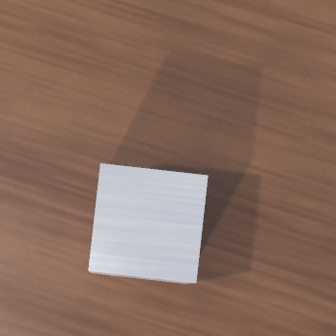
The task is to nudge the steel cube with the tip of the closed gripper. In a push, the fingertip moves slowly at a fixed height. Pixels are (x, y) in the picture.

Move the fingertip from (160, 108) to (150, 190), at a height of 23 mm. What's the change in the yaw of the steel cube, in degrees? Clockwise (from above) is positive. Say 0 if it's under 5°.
0

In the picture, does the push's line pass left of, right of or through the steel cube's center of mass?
Through it

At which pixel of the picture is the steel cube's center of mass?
(145, 227)

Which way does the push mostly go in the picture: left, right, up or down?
down
